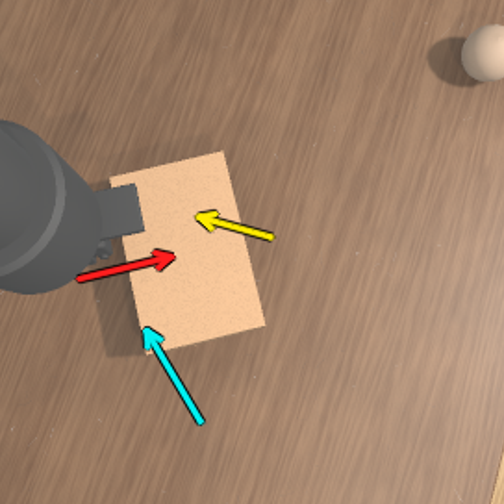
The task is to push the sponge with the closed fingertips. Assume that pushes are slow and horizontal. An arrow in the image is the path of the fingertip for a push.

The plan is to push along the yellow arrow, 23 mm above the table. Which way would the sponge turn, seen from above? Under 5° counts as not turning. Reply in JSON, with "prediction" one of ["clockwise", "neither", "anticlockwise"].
{"prediction": "anticlockwise"}
